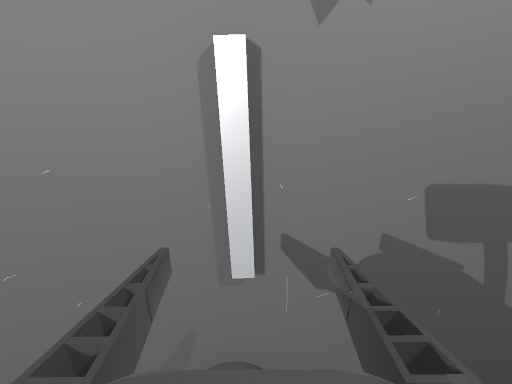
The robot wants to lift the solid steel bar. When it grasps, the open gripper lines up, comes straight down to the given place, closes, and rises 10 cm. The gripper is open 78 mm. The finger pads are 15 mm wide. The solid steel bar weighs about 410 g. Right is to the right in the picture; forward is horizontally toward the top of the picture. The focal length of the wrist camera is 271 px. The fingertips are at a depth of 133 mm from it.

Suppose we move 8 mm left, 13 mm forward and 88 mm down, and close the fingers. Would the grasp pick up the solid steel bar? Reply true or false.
true

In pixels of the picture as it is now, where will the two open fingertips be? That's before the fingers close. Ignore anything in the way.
[189, 175] and [290, 176]

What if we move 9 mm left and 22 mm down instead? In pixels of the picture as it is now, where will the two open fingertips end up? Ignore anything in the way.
[165, 236] and [303, 236]

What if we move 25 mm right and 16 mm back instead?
[223, 285] and [374, 285]

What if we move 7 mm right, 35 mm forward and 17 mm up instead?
[166, 212] and [369, 212]

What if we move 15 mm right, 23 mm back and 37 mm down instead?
[213, 253] and [333, 254]

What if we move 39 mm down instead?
[187, 221] and [312, 221]

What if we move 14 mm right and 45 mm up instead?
[174, 342] and [403, 341]

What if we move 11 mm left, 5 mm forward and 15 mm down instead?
[156, 235] and [302, 236]
